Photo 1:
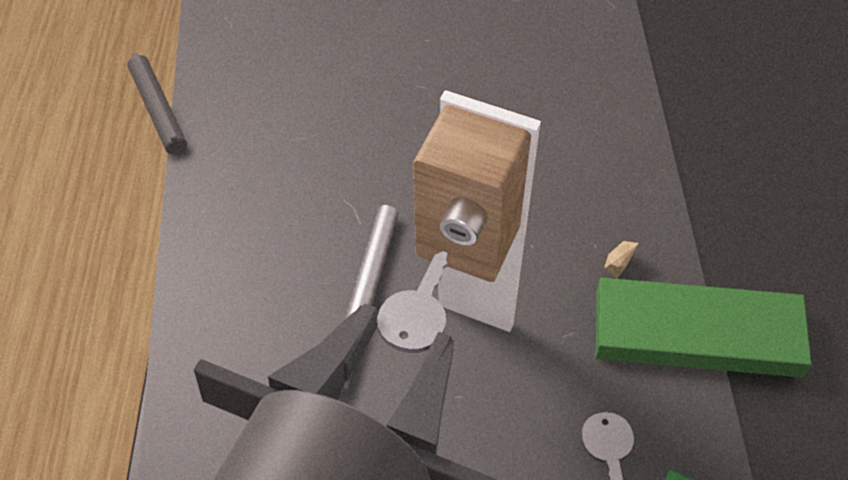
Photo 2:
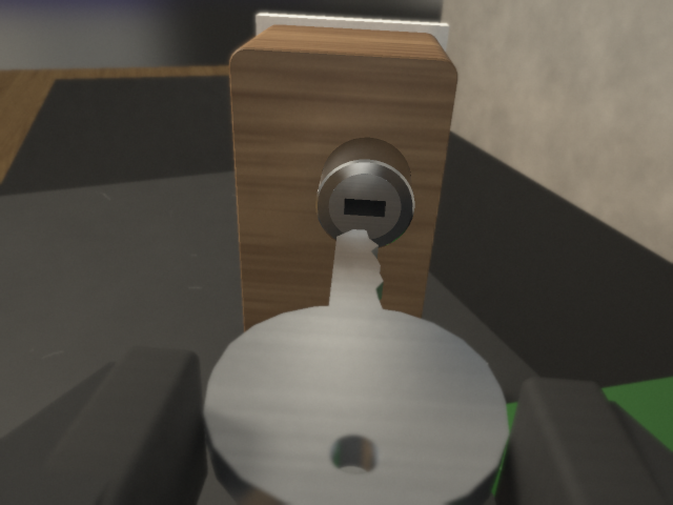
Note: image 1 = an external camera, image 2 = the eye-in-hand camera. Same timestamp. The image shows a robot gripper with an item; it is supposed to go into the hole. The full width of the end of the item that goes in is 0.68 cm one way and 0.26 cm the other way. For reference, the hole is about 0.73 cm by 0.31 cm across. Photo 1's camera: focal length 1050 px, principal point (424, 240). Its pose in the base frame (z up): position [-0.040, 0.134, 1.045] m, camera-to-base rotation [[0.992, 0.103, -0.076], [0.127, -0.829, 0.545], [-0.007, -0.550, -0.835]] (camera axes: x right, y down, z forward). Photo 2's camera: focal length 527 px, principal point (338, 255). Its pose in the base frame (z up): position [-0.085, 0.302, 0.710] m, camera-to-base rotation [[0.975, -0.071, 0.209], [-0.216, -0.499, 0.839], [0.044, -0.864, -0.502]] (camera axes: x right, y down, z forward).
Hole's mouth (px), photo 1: (457, 232)
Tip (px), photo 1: (445, 254)
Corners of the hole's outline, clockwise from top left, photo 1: (450, 227), (465, 233), (465, 237), (450, 231)
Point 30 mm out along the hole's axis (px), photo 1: (430, 287)
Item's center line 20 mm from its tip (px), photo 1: (427, 290)
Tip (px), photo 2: (359, 237)
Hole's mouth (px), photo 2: (364, 207)
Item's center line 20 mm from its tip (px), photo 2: (357, 306)
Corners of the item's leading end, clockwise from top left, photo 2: (353, 229), (366, 230), (365, 245), (352, 244)
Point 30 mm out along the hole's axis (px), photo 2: (359, 306)
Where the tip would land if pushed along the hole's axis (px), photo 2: (361, 203)
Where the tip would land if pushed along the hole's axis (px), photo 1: (456, 231)

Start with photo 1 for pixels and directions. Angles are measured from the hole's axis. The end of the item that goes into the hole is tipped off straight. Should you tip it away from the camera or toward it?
toward

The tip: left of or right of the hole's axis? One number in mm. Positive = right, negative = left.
-0.8

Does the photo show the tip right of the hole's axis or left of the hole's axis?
Left

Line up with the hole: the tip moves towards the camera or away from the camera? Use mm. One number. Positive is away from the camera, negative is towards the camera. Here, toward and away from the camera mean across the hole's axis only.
0.5

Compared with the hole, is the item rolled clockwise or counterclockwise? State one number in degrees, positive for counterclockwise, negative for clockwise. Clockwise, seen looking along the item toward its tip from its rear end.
0.0

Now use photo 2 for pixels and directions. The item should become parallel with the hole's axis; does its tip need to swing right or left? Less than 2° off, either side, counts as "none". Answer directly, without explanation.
none
